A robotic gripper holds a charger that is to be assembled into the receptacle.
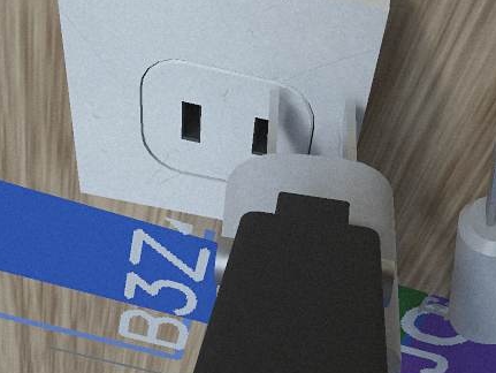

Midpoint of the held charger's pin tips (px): [311, 106]
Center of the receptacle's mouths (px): [227, 130]
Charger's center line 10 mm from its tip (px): [310, 150]
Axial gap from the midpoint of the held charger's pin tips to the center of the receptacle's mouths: 2 mm
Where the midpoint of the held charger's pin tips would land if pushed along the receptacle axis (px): [312, 98]
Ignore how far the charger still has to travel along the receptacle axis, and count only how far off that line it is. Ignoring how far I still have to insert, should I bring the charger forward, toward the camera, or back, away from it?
I should bring it back.
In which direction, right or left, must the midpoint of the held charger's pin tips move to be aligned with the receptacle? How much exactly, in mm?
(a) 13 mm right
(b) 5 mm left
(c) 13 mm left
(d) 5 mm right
c
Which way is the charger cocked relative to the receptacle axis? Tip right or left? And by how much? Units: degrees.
7° left
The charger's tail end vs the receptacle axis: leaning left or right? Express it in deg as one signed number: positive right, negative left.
+7
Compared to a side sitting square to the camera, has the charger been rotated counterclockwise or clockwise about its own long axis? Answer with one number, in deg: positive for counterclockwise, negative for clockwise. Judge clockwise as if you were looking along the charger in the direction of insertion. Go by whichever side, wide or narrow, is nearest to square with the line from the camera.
-4
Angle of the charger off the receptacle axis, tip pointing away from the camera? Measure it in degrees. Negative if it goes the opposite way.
-8
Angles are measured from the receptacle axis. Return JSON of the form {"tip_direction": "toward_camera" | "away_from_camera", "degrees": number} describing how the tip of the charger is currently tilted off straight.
{"tip_direction": "toward_camera", "degrees": 8}
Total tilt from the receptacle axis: 10°
